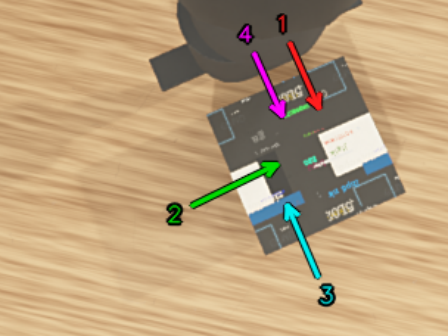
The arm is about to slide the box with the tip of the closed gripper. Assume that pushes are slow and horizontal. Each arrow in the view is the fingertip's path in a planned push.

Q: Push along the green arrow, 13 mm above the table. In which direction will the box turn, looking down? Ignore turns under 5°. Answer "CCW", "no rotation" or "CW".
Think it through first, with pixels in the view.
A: The push goes from (192, 205) to (276, 164).
In the view, it goes mostly right.
The center of mass is at (301, 153).
The push's line passes through the center of mass.
Pushing right, through the center of mass, slides it with almost no turn.
Answer: no rotation
